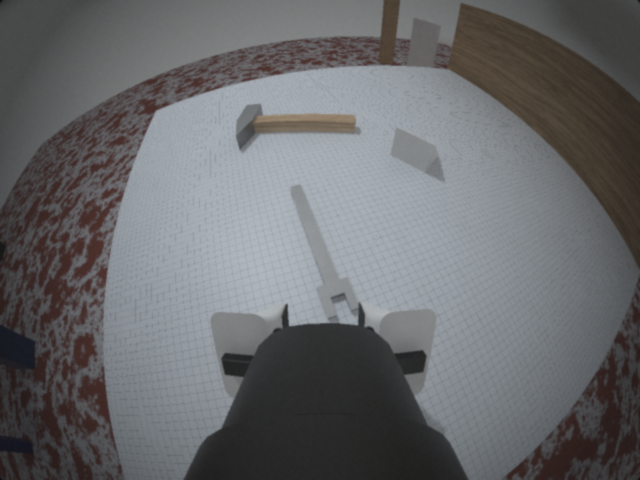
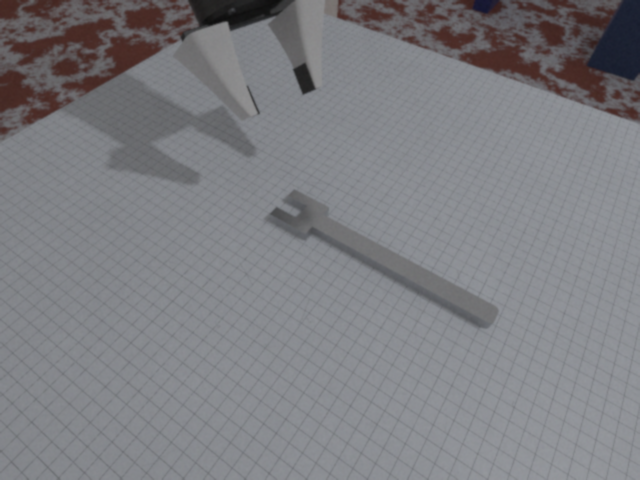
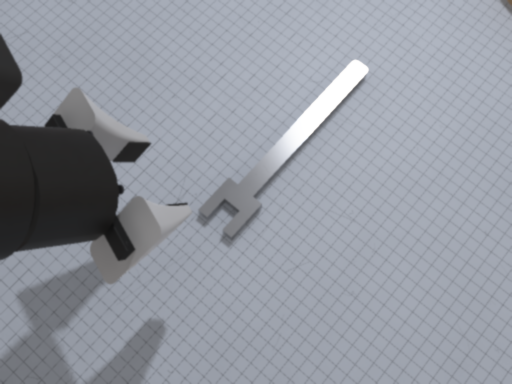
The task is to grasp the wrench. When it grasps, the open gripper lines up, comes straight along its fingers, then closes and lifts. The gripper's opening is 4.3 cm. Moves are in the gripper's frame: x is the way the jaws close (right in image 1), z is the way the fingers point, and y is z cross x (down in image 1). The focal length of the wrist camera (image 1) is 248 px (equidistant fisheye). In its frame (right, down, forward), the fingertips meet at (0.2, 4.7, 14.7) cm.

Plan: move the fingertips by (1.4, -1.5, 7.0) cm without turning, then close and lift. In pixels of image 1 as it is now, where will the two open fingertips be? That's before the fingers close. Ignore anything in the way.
(314, 266) and (363, 265)

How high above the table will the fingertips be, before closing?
2.9 cm

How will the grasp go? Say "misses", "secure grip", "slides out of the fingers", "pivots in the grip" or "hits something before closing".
misses
